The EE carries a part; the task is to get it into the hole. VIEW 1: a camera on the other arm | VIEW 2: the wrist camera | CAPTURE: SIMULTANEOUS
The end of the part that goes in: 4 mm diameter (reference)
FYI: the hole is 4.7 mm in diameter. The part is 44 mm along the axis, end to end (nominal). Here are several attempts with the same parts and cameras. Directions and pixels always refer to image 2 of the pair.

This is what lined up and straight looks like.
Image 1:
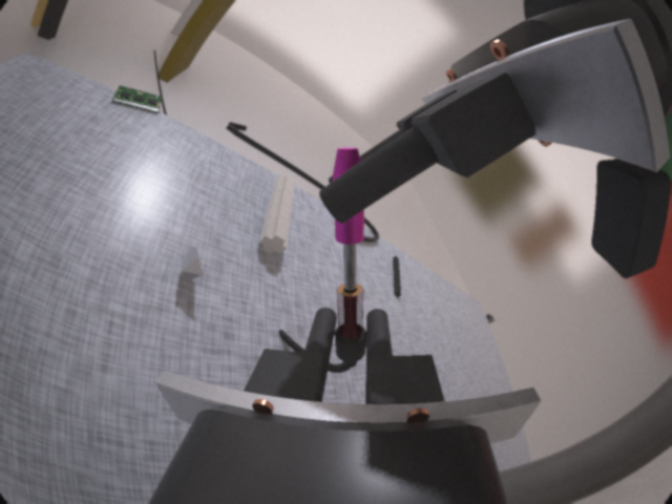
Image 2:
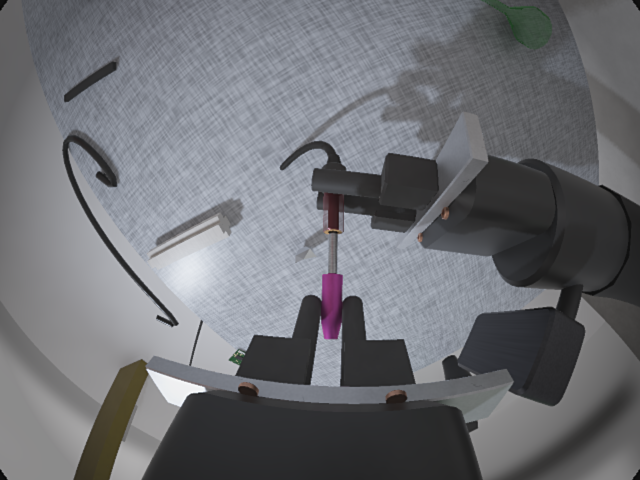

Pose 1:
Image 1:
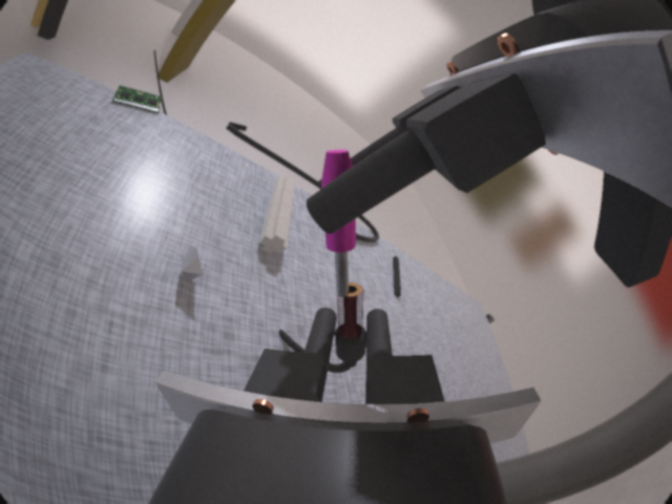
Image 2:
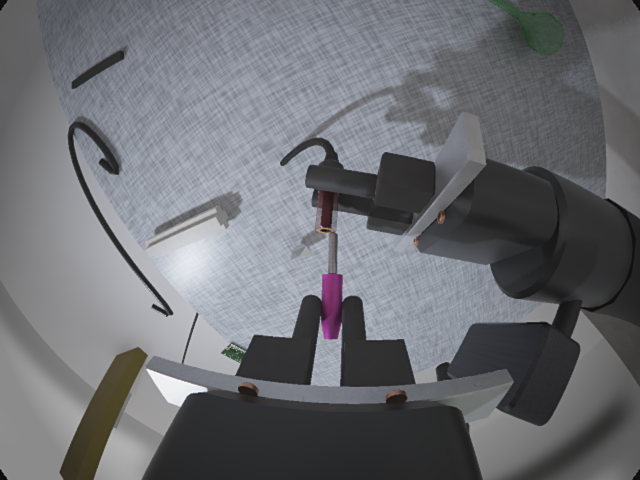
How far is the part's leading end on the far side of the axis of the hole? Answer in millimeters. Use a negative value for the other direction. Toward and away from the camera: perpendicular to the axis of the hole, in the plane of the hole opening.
2.0
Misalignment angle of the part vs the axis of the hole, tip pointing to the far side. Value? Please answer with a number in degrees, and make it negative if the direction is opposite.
0
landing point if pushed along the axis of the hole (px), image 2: x=333, y=232

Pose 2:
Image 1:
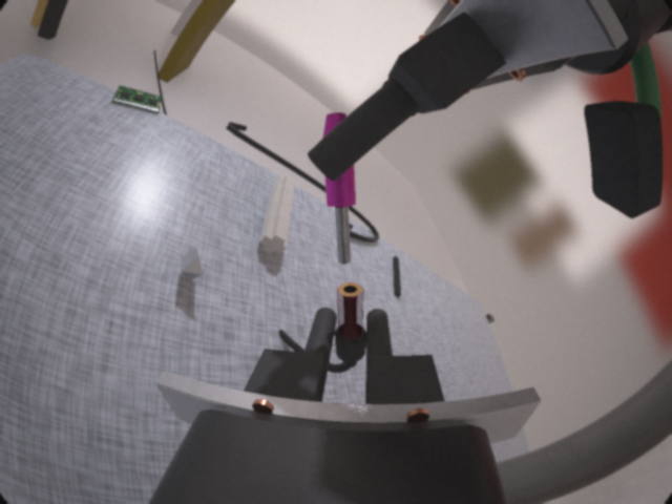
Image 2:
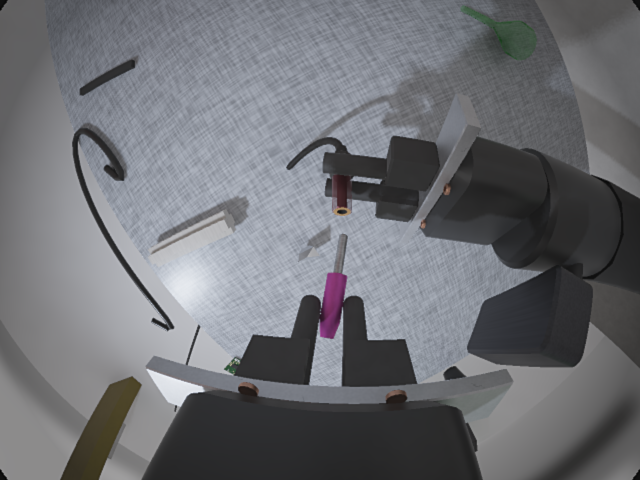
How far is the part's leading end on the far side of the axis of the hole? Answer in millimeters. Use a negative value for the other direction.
1.7
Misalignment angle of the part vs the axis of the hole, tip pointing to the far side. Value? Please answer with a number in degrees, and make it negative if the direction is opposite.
-2
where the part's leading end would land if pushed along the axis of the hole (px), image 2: x=343, y=213

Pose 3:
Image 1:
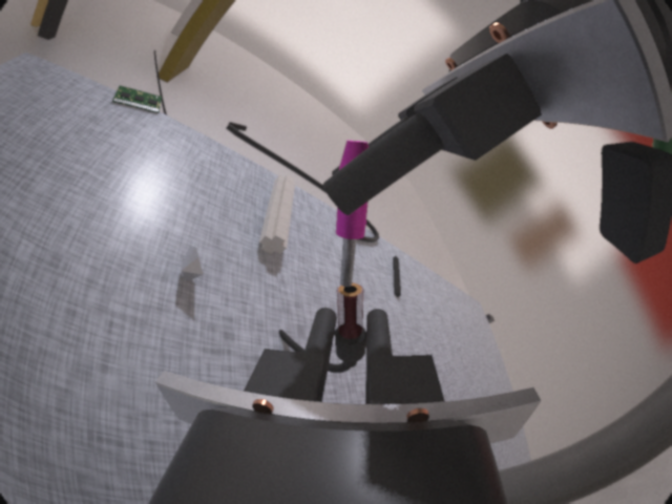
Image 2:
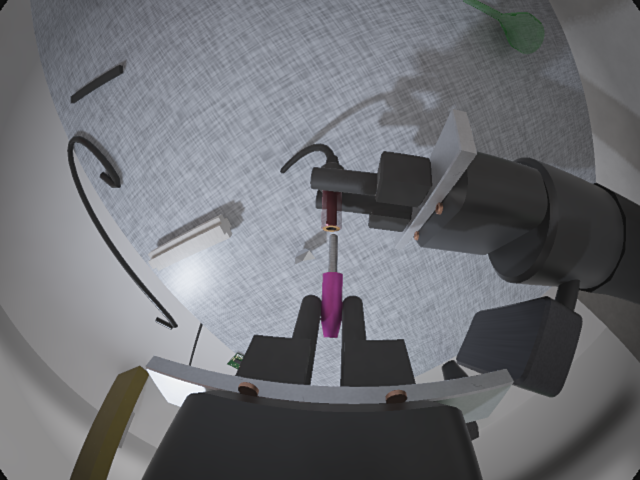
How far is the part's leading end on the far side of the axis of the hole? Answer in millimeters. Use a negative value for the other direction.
1.3
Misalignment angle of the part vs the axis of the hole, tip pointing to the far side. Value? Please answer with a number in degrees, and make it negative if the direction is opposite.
5
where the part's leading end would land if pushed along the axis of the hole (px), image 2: x=333, y=229
